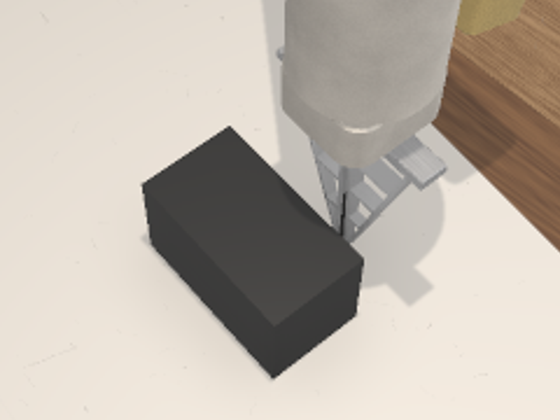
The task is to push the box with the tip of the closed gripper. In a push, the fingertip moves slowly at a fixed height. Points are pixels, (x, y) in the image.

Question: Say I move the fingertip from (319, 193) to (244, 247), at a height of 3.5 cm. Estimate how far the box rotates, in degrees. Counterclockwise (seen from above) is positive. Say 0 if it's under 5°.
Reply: 0
